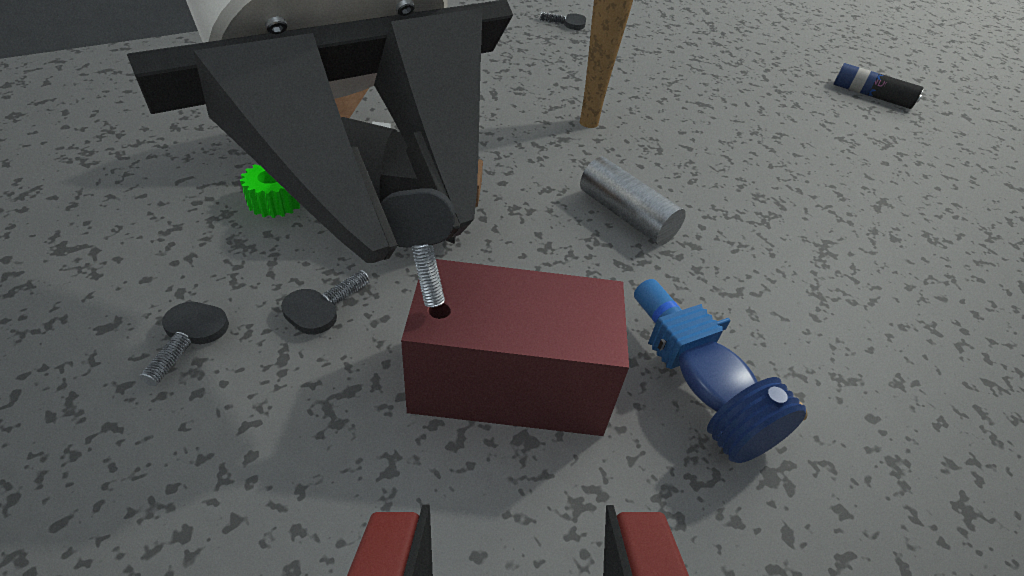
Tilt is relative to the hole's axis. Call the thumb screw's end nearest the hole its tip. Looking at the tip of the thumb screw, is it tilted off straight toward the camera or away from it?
Toward
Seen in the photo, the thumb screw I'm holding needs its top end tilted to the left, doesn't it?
No
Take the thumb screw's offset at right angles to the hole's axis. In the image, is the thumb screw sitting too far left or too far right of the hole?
Left
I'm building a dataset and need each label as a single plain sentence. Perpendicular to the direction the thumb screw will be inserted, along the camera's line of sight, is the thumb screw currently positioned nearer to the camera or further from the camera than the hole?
It is positioned nearer to the camera.
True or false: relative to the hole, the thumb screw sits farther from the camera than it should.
False
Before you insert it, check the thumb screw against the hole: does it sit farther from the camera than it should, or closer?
Closer
